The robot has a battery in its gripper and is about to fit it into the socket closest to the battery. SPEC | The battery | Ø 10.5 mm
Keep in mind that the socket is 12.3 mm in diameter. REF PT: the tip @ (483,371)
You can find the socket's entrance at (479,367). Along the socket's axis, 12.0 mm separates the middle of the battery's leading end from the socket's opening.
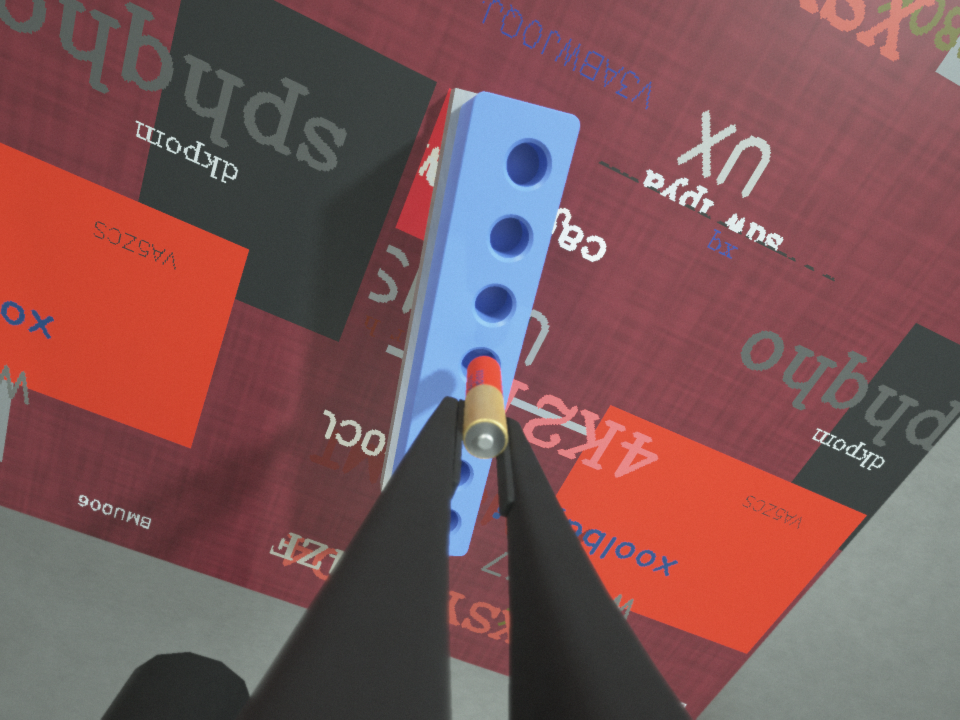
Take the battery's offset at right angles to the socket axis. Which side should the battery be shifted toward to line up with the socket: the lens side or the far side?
the far side
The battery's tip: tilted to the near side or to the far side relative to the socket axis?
far side
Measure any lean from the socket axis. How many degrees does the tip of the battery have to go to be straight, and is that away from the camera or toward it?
4.5°, toward the camera
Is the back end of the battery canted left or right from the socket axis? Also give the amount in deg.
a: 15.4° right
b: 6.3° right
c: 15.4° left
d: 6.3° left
d
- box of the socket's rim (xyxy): [461, 350, 497, 383]
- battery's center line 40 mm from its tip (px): (484,432)
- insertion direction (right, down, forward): [-0.13, -0.38, 0.92]
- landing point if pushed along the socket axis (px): (479,357)
